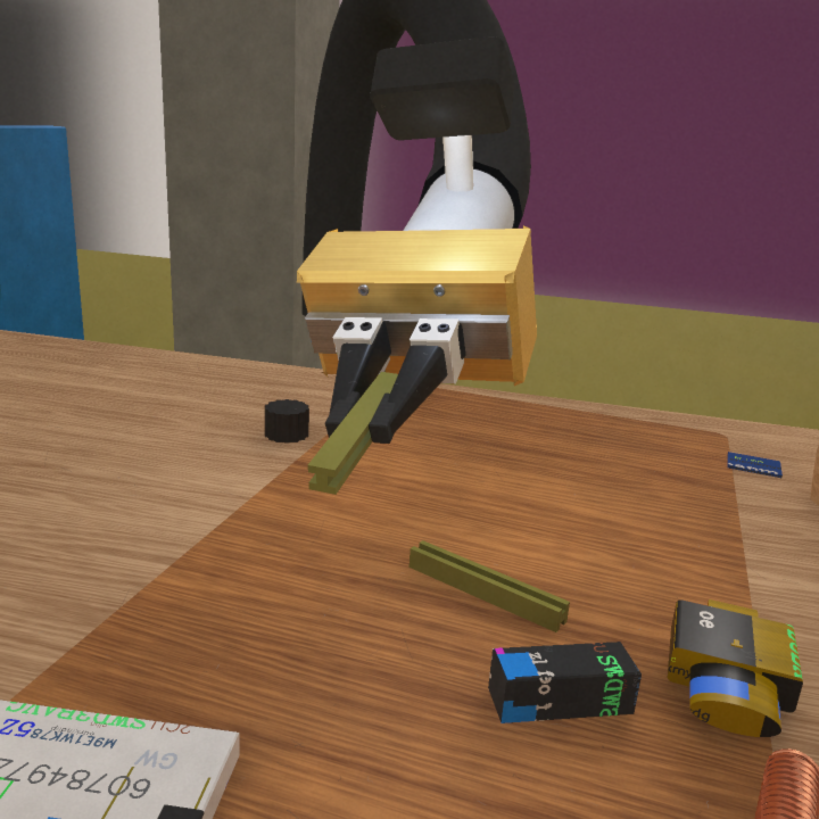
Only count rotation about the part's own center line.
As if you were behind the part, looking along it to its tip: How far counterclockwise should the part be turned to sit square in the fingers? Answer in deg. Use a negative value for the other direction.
-6
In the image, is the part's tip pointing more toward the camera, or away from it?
toward
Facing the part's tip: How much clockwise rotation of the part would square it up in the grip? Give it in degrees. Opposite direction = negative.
-6
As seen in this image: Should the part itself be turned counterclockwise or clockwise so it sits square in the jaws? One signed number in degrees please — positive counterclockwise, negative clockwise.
6
